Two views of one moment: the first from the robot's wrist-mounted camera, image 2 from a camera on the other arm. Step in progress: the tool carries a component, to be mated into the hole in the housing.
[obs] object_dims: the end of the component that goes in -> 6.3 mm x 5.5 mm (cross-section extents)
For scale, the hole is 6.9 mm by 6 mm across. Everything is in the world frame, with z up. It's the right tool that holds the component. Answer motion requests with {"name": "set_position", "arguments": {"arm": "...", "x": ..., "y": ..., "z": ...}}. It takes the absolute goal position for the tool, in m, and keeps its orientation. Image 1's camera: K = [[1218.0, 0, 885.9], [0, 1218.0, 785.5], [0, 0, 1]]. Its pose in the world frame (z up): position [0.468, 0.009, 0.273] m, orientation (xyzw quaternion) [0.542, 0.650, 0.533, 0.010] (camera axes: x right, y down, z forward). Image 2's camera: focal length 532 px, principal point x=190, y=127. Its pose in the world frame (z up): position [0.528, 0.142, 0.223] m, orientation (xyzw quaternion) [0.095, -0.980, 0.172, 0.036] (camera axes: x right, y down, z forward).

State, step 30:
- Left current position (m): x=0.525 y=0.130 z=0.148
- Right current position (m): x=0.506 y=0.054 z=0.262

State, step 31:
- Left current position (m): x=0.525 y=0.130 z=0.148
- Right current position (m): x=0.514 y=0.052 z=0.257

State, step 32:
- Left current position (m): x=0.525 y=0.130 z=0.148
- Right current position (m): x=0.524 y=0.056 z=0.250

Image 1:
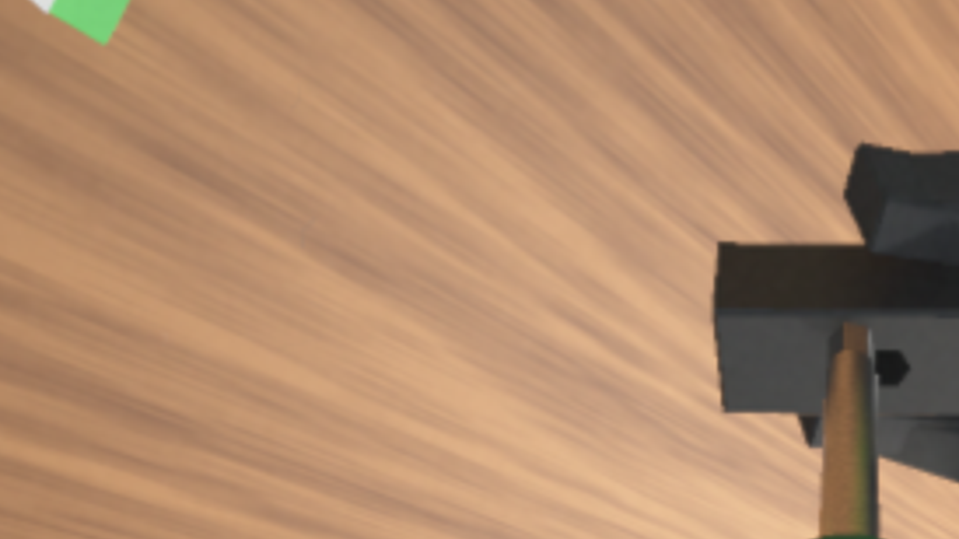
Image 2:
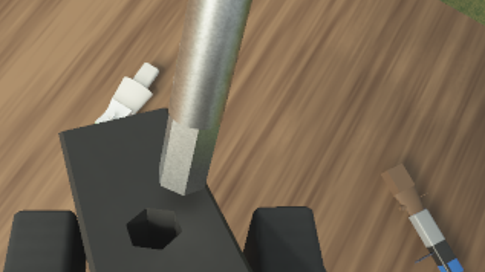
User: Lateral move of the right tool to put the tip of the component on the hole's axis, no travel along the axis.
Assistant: {"name": "set_position", "arguments": {"arm": "right", "x": 0.527, "y": 0.062, "z": 0.253}}
